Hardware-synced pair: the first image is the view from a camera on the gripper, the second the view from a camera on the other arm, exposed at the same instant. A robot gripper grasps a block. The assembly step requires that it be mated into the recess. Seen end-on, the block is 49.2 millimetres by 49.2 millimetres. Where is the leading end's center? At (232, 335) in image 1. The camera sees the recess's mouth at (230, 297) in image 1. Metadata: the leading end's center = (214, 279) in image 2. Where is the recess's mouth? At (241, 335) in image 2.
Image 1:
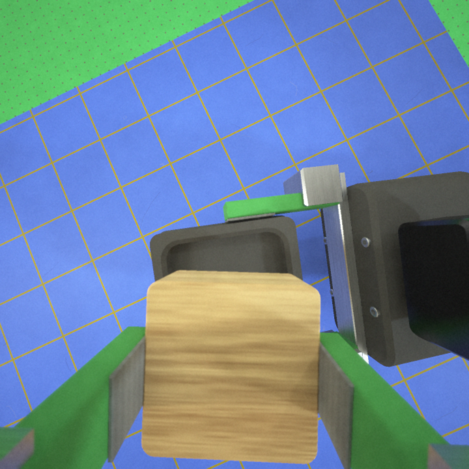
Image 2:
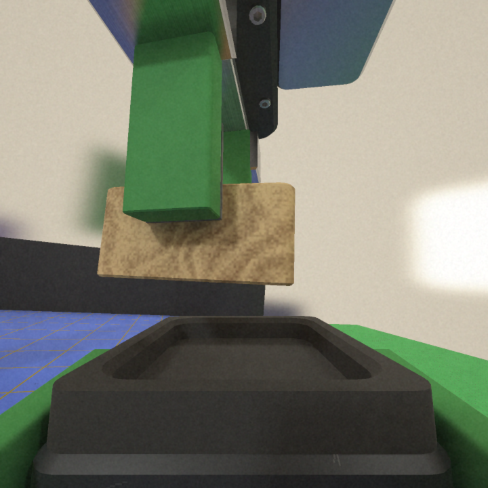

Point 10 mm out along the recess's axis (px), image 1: (230, 305)
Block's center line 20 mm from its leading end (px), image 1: (231, 365)
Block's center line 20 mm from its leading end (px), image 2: (218, 221)
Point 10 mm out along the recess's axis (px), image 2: (241, 303)
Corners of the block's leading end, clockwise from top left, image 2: (93, 276), (179, 276), (285, 281), (292, 286)
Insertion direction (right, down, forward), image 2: [0.00, 0.99, -0.13]
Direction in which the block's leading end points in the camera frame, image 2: [-0.04, 0.99, -0.13]
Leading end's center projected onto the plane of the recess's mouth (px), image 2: (213, 335)
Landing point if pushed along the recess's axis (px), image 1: (232, 317)
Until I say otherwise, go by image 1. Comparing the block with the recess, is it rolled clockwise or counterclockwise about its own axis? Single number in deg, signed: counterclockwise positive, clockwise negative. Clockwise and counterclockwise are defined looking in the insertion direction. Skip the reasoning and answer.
-9
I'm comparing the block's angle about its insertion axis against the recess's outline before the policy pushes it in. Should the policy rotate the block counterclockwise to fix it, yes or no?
Yes.
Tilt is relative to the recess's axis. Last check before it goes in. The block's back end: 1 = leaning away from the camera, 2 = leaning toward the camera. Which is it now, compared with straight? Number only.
2
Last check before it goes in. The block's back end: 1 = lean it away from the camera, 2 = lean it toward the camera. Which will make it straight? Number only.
1
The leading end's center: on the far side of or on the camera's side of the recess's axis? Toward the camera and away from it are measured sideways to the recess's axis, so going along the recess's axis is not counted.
Far side
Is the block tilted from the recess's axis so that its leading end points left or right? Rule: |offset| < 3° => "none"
none
